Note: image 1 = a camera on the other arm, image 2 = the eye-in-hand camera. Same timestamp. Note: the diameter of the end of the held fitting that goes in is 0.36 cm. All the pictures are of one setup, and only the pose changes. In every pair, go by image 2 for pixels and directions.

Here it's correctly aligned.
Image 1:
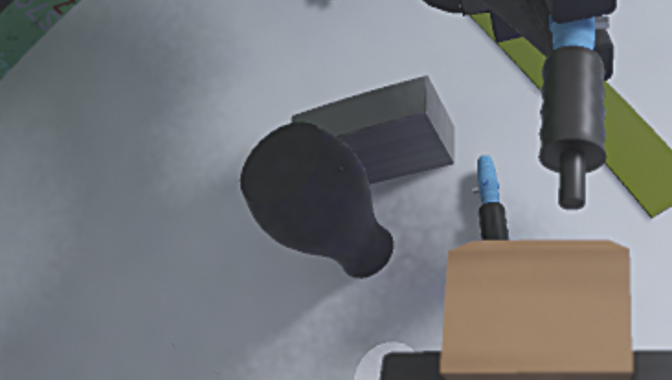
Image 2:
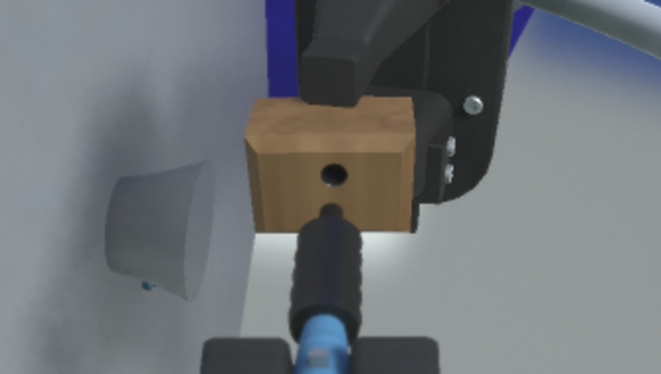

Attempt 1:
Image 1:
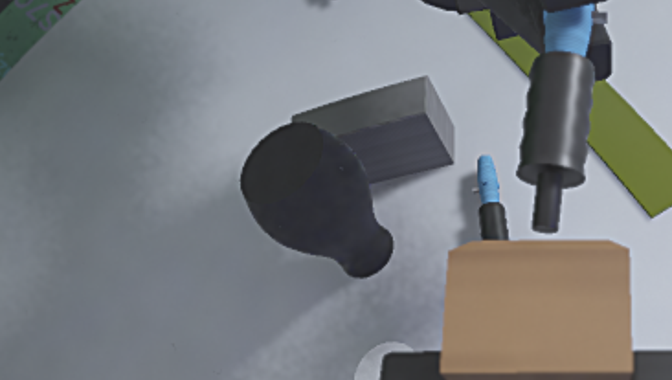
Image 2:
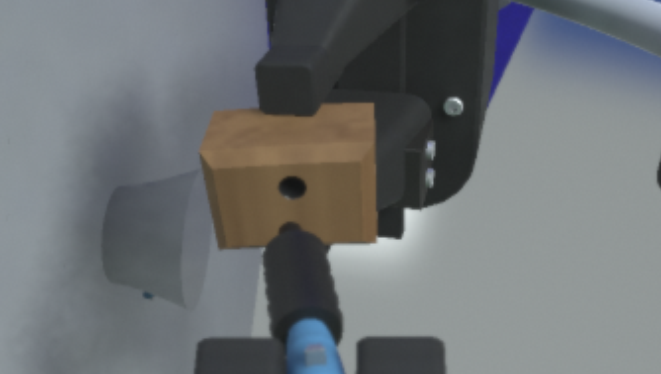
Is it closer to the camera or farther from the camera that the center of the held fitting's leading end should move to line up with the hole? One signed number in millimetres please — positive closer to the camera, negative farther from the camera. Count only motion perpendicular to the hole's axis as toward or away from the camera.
3.5

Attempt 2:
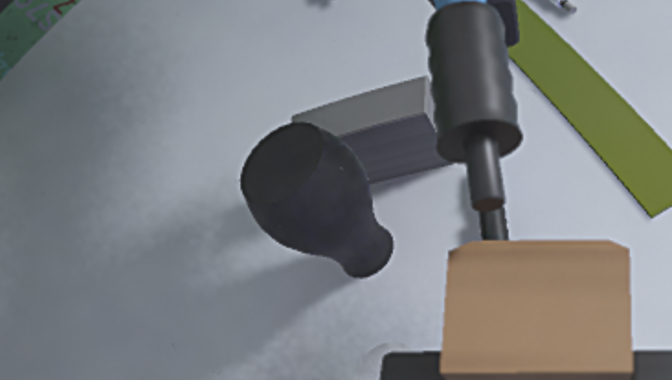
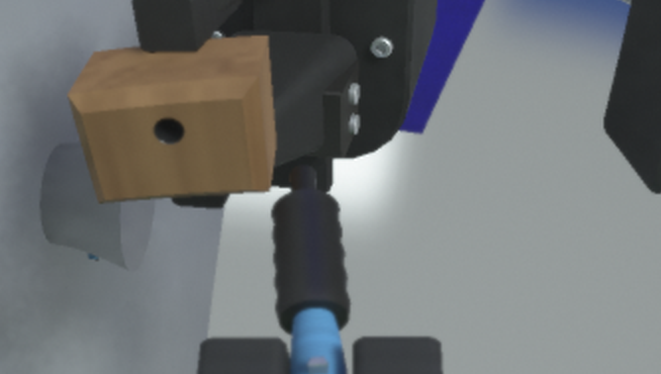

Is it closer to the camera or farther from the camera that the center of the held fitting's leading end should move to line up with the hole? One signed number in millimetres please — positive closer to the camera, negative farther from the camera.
2.8

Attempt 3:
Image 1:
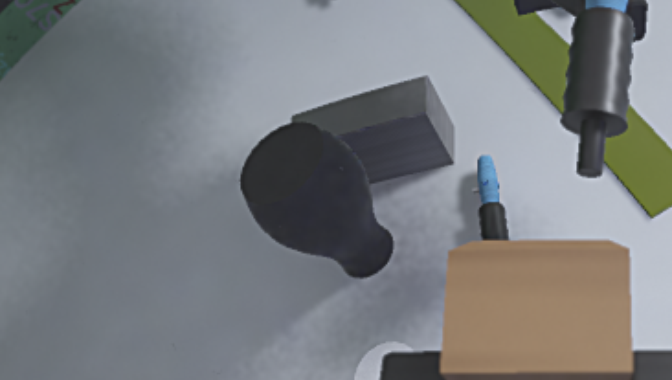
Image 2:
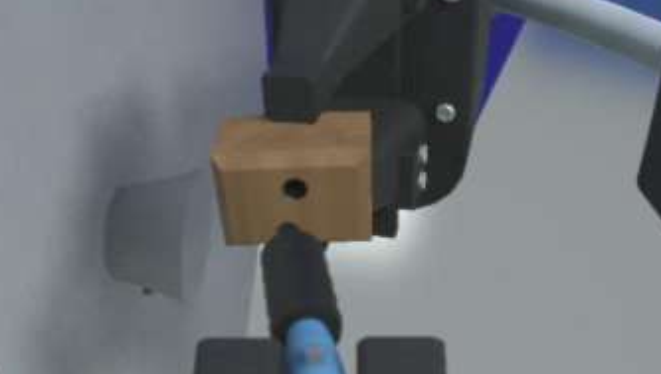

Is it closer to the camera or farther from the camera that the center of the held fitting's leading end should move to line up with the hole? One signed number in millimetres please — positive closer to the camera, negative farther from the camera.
-2.3

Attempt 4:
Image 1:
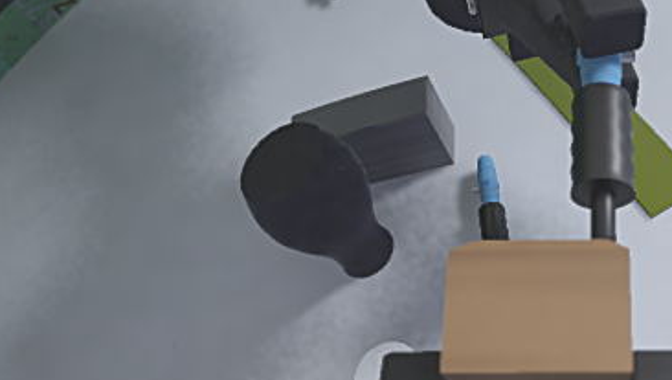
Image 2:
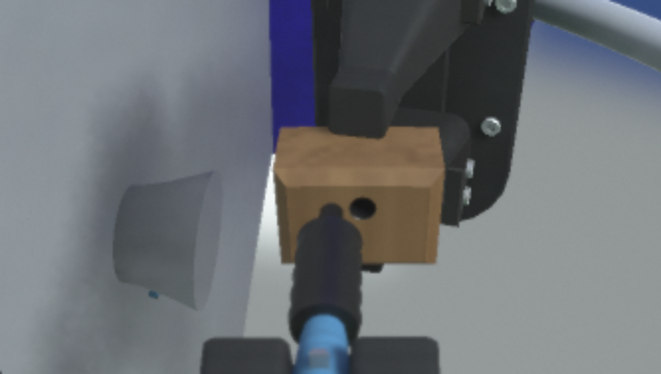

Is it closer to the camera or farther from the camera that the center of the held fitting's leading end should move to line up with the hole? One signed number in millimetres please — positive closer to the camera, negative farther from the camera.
-4.0
